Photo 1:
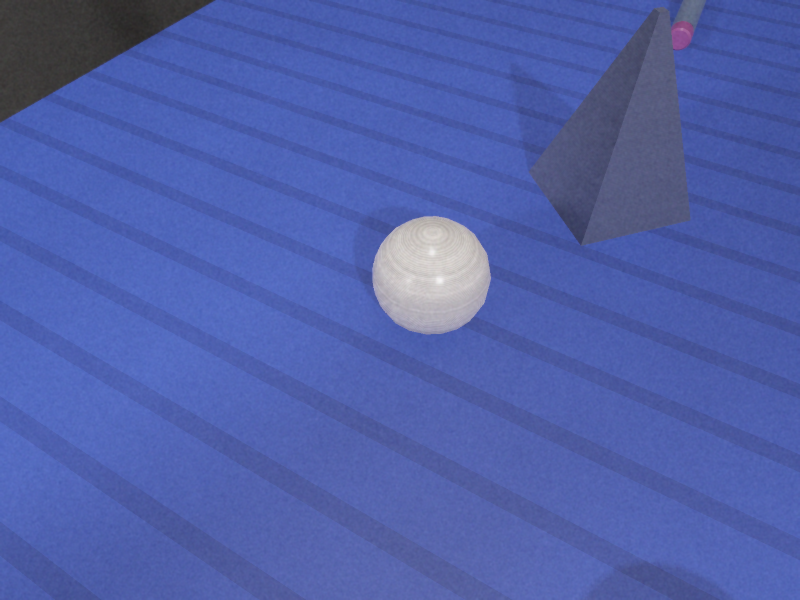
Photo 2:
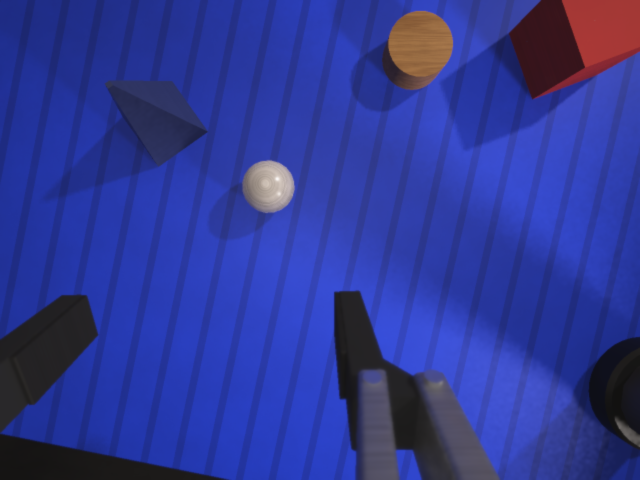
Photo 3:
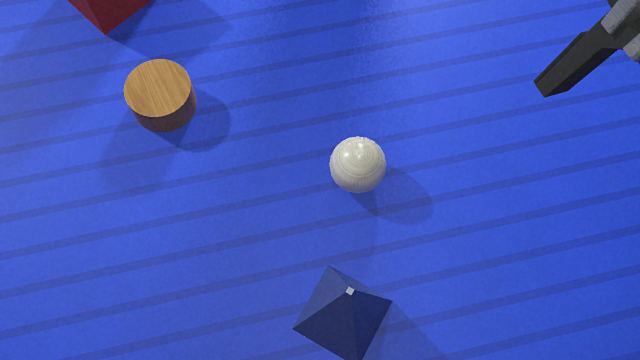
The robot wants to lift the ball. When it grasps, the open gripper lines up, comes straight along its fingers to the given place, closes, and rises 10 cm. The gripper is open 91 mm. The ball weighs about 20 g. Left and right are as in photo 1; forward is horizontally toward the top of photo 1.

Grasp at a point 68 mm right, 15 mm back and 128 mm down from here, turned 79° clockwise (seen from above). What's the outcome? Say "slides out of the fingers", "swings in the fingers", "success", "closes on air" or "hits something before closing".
slides out of the fingers
